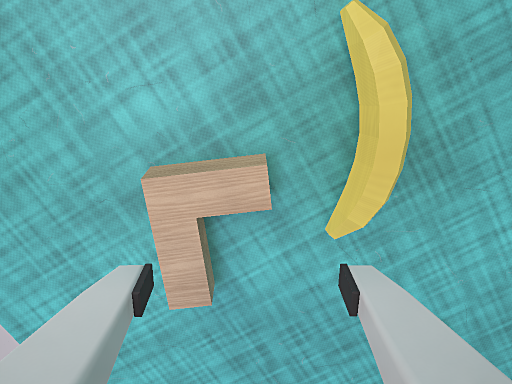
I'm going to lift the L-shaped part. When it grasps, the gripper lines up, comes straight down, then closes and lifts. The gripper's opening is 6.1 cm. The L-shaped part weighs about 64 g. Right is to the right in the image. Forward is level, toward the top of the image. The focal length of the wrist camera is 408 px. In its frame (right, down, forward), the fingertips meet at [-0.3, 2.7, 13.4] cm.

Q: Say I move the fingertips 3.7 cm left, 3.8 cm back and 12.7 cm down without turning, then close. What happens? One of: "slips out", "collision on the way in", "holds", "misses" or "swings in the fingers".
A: holds

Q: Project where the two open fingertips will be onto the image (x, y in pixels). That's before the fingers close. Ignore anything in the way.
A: [144, 221] and [238, 222]

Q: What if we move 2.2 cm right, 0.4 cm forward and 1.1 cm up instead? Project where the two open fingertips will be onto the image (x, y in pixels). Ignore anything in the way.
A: [218, 279] and [419, 279]

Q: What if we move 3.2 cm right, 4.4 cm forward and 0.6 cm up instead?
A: [251, 146] and [468, 147]

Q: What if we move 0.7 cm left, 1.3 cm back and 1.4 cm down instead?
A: [145, 286] and [309, 286]

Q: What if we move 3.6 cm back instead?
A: [162, 363] and [331, 362]
